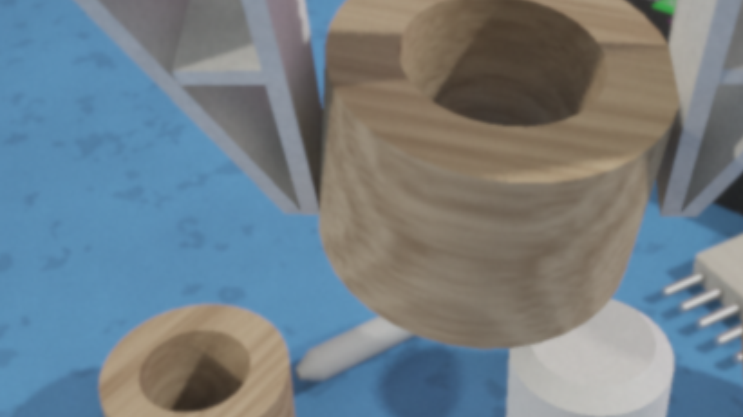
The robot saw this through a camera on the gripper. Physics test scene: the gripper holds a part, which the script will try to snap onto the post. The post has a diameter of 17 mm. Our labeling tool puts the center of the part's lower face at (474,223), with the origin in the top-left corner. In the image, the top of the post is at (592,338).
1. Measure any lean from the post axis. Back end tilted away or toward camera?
toward
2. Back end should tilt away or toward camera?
away
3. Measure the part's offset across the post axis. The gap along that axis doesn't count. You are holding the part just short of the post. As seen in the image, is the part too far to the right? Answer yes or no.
No
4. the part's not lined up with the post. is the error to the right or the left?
to the left
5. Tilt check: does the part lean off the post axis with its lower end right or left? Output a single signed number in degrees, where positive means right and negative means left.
-7
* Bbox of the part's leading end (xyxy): [319, 119, 627, 350]
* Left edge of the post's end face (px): (530,333)
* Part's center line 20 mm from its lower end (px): (501,64)
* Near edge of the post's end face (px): (592,385)
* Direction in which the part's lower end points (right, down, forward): [-0.08, 0.75, 0.66]
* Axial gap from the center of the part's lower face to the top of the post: 14.8 mm
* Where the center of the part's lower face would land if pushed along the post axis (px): (471,332)
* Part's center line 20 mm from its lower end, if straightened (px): (477,45)
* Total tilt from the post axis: 10 degrees
